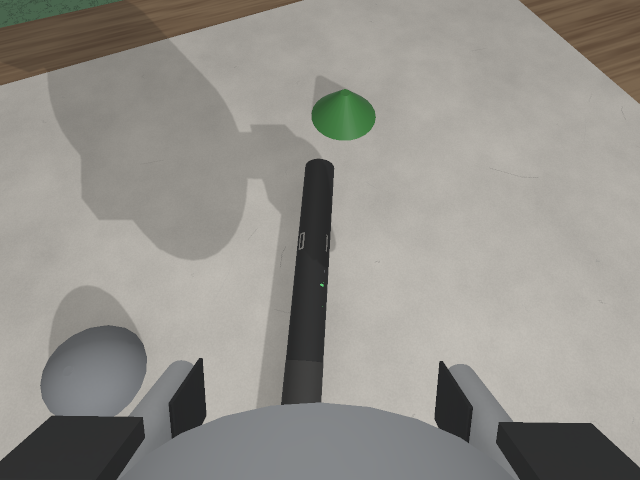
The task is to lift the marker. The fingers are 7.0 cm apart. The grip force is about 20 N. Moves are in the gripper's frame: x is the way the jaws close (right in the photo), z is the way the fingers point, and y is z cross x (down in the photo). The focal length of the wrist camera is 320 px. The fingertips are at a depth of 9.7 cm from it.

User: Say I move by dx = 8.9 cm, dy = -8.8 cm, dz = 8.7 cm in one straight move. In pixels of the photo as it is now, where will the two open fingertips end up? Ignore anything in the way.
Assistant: (427, 128) and (563, 129)

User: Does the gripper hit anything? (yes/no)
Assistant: no
